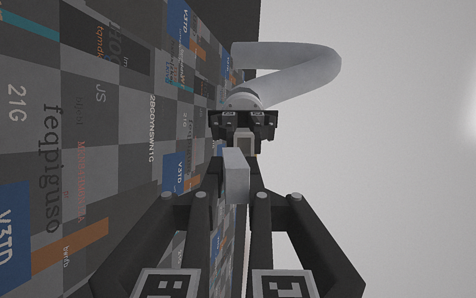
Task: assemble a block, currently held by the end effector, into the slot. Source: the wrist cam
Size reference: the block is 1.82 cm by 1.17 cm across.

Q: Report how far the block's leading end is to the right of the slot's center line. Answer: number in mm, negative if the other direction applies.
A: -10.2
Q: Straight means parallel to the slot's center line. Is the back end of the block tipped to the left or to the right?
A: right
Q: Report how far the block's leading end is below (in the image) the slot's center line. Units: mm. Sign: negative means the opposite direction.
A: -0.4
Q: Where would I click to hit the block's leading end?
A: (230, 160)
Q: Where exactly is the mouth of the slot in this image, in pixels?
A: (243, 148)
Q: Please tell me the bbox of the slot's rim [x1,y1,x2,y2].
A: [236, 137, 251, 158]
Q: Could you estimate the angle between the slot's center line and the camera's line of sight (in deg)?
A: 9
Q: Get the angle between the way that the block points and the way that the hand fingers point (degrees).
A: 14
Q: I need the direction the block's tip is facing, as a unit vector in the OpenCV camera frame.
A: [-0.09, -0.19, 0.98]
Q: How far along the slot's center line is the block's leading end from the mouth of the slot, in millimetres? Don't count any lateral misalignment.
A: Hard to tell when looking along the axis: roughly 37 to 60 mm. A side view would help.
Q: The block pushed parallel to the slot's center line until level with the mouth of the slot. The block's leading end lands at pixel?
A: (233, 147)
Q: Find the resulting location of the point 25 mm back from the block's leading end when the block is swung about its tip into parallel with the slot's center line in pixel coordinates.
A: (228, 168)
